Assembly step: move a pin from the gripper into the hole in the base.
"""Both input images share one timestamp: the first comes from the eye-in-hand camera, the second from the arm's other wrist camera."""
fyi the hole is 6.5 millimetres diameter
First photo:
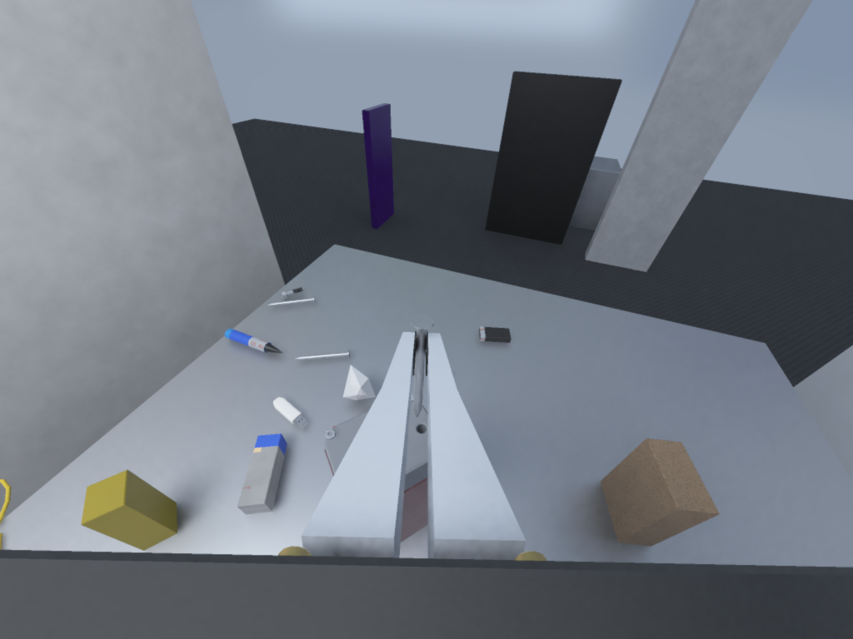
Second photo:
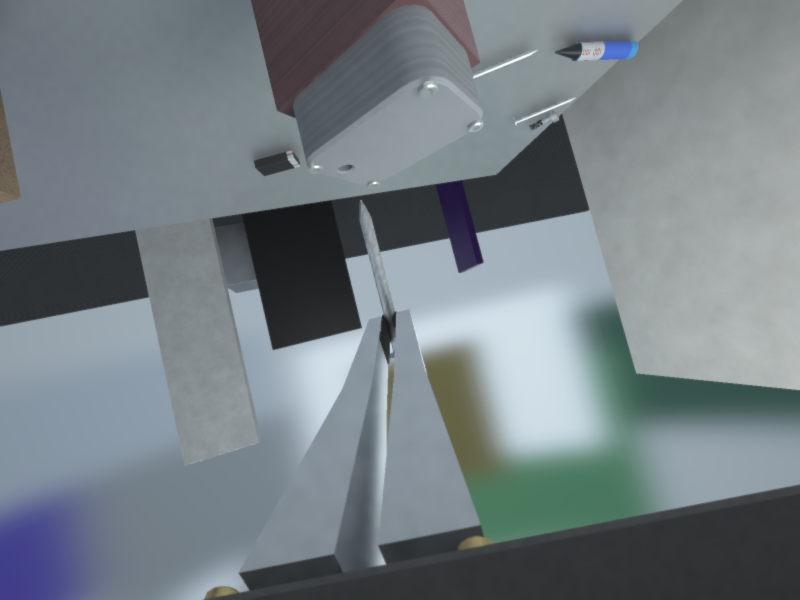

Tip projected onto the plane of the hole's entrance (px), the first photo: (416, 430)
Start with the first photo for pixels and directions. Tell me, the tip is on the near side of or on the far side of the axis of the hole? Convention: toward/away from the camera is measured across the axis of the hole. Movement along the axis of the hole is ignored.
Near side
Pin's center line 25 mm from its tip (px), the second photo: (375, 257)
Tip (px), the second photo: (360, 200)
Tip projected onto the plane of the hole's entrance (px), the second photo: (352, 165)
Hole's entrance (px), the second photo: (345, 169)
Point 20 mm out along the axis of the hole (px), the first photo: (422, 411)
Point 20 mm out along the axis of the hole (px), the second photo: (356, 213)
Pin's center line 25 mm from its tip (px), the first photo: (418, 387)
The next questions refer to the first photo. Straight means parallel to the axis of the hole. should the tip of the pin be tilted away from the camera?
yes
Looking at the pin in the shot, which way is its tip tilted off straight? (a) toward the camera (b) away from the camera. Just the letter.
a
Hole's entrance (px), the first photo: (421, 428)
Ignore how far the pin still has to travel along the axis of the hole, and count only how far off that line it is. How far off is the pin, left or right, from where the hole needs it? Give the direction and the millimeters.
3.2 mm left
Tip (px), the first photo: (417, 417)
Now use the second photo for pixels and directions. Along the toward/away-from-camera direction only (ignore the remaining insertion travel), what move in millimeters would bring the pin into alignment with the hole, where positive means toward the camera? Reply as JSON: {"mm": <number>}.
{"mm": -1.8}
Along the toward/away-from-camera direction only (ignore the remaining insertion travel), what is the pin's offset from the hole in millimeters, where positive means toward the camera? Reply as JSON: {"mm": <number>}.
{"mm": 1.8}
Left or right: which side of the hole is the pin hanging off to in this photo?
right
